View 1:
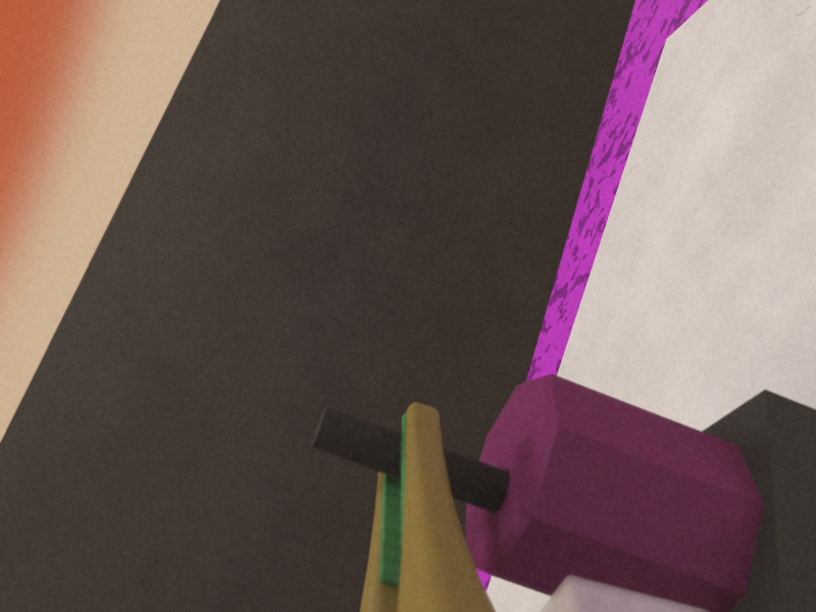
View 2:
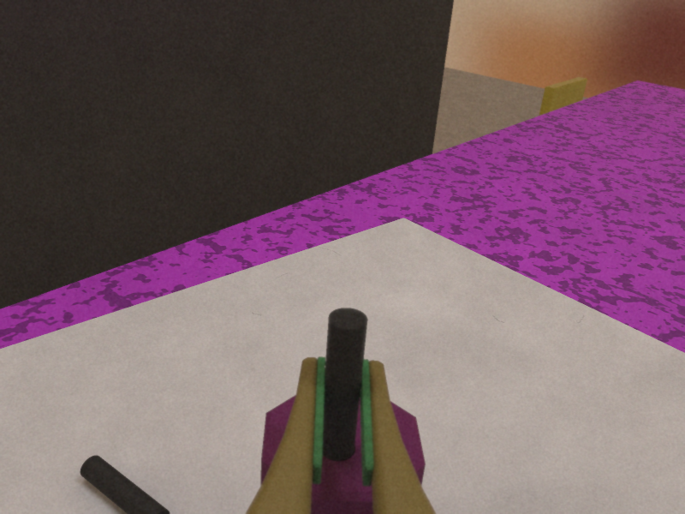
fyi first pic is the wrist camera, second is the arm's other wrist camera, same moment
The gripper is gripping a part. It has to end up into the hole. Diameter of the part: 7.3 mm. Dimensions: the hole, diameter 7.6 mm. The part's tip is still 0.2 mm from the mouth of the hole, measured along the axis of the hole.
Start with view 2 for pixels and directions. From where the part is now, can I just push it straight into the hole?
Yes. It's lined up and straight, so guide it straight in.
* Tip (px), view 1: (498, 491)
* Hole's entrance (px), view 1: (499, 491)
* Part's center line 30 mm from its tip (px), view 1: (332, 431)
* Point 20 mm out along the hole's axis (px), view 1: (390, 451)
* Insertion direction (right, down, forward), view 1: [0.93, 0.36, 0.11]
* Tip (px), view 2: (337, 447)
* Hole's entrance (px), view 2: (337, 447)
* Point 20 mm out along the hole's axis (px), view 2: (344, 372)
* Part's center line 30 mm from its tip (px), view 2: (347, 328)
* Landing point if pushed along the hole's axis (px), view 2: (337, 447)
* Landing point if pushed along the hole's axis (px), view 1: (499, 491)
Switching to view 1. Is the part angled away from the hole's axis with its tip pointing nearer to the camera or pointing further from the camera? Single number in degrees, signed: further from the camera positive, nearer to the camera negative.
0
